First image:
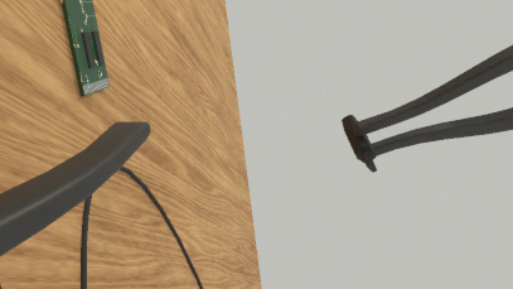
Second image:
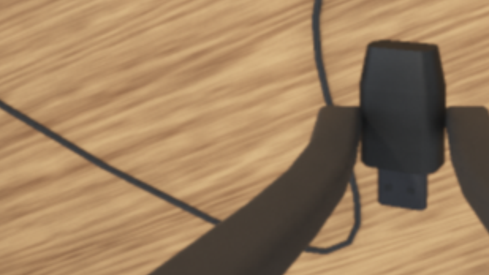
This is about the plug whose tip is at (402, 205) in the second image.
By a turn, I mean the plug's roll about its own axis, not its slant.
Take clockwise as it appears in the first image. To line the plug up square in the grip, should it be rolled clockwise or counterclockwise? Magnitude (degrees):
Clockwise, 21°

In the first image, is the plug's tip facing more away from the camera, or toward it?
Toward

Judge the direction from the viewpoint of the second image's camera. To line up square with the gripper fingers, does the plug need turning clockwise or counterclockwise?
Counterclockwise

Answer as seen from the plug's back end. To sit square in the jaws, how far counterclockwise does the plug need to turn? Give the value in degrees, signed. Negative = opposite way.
21

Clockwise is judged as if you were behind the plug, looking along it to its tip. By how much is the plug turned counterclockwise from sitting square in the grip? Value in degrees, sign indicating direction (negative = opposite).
-21
